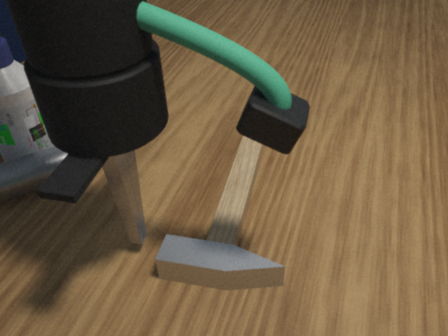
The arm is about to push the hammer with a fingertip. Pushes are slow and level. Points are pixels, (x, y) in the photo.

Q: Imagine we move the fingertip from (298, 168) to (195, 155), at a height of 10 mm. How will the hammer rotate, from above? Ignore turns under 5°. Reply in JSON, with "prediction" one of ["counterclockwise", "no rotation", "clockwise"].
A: {"prediction": "counterclockwise"}
